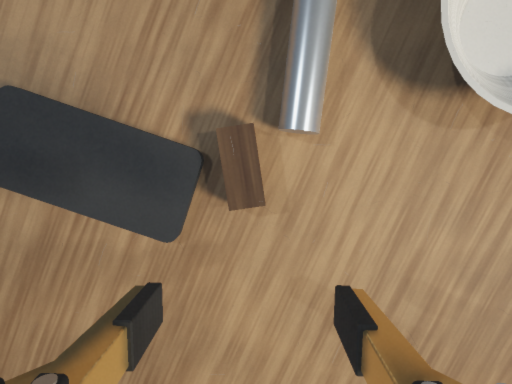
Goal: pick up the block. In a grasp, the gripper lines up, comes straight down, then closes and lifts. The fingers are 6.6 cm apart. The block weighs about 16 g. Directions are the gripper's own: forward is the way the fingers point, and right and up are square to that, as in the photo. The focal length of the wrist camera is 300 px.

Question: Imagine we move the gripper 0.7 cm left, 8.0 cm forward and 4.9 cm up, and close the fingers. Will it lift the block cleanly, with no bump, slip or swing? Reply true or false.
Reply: true
